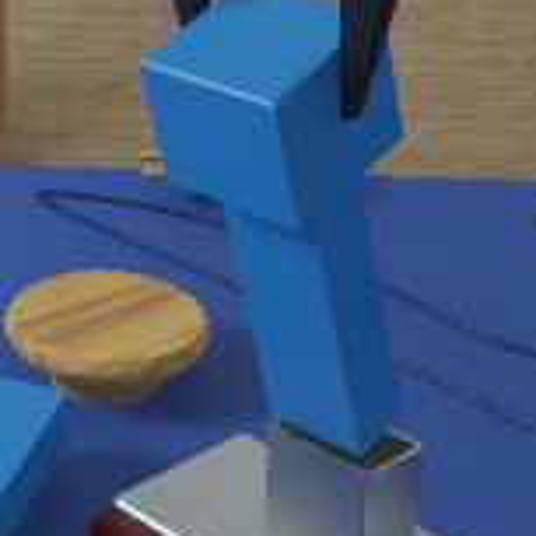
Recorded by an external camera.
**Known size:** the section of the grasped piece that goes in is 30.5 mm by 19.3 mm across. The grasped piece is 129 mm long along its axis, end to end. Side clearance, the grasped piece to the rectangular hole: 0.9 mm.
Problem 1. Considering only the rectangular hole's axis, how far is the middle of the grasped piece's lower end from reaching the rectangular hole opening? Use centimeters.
0.4 cm
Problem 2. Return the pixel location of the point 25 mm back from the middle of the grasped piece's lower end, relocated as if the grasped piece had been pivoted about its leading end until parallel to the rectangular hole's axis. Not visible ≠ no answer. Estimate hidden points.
(341, 335)
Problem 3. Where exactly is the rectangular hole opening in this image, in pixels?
(345, 434)
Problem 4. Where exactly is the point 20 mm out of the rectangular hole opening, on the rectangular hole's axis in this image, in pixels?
(349, 372)
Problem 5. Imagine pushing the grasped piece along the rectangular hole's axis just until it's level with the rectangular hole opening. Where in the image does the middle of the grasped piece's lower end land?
(334, 427)
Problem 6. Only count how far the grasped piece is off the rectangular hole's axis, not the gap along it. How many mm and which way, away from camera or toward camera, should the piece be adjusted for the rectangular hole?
3 mm toward the camera.
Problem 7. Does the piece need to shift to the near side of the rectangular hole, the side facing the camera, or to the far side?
near
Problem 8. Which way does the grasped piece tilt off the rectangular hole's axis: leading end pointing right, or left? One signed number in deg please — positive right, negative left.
11
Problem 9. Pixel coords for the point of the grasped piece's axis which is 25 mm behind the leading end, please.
(322, 348)
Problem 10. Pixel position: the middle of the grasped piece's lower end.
(335, 414)
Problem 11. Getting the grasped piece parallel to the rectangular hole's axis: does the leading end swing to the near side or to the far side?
near side
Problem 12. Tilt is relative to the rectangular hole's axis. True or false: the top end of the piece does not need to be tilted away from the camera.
False
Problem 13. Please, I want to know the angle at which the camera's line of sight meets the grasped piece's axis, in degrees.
46 deg
